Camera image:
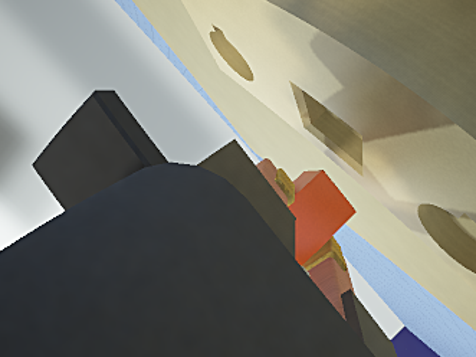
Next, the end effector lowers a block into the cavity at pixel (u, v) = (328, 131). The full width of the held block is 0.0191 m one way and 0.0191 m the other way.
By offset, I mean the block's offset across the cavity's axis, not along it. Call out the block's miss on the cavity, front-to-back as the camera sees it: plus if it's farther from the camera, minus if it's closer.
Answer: +22.9 mm
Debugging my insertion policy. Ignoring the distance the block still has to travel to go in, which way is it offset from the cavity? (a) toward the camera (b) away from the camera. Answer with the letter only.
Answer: b
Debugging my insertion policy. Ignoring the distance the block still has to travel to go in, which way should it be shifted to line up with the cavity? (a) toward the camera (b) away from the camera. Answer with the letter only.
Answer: a
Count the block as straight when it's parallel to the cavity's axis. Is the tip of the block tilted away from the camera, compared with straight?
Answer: Yes
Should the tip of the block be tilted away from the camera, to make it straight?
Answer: No
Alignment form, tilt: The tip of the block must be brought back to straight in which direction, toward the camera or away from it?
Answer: The tip must be brought back 4° toward the camera.
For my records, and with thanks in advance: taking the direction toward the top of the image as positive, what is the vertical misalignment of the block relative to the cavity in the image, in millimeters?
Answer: -14.3 mm
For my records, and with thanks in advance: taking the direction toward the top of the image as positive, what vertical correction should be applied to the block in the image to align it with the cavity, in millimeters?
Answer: +14.3 mm
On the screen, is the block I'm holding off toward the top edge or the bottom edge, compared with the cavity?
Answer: bottom
